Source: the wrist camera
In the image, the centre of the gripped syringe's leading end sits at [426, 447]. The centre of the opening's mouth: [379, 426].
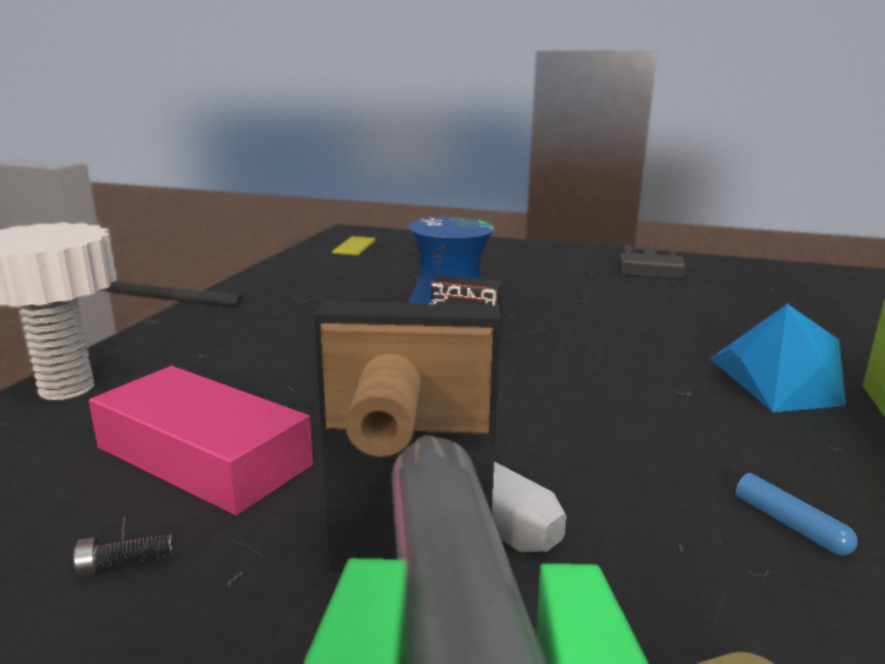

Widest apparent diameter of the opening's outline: 37 px
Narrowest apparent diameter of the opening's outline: 32 px
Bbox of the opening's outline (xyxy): [361, 410, 397, 443]
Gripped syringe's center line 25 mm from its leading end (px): [439, 506]
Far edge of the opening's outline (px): [376, 442]
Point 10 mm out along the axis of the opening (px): [372, 454]
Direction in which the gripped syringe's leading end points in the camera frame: [-0.10, -0.19, 0.98]
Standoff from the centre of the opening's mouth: 2 mm
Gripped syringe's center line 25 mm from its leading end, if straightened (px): [417, 530]
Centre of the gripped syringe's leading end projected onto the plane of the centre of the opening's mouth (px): [427, 443]
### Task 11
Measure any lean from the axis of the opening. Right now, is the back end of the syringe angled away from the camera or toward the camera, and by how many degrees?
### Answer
Toward the camera, 11 degrees
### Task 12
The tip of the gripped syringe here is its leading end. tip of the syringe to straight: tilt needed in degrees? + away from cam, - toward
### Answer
-11°
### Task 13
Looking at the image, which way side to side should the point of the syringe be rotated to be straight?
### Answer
Right
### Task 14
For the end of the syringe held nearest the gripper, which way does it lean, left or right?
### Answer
right
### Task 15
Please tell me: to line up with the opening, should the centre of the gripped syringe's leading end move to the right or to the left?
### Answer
Left
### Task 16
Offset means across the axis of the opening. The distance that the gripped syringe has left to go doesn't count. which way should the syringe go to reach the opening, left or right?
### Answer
left
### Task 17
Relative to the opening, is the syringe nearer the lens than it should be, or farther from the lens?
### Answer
Farther
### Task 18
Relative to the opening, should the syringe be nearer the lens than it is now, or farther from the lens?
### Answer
Nearer
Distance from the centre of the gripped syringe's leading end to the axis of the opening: 10 mm
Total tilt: 13°
